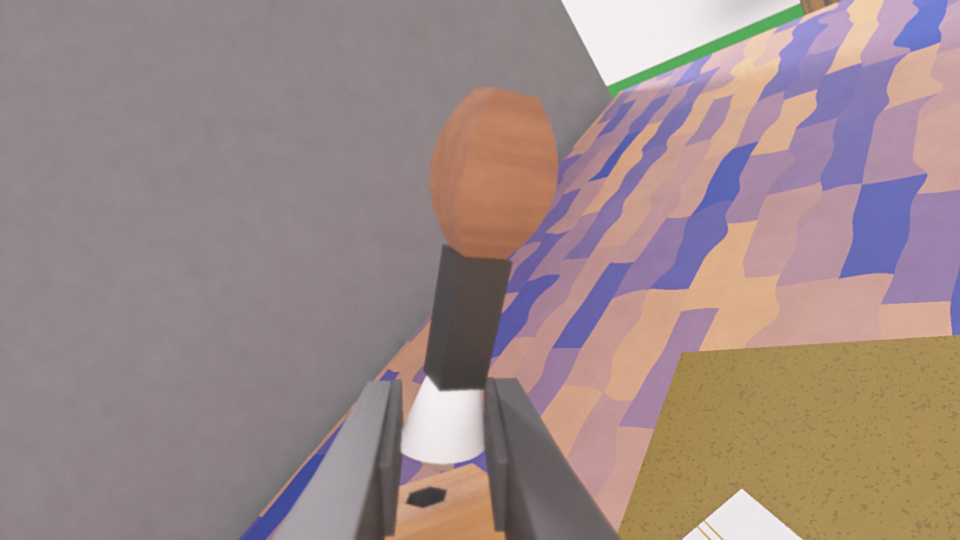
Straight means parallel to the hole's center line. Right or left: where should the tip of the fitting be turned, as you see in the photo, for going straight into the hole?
right
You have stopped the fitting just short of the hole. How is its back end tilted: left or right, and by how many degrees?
Right, 15°
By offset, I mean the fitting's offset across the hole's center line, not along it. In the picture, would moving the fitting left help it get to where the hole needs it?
Yes
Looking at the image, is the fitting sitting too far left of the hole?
No
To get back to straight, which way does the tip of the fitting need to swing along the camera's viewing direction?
Toward the camera
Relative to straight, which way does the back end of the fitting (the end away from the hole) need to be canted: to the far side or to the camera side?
Far side
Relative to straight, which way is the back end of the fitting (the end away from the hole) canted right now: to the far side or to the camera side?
Camera side
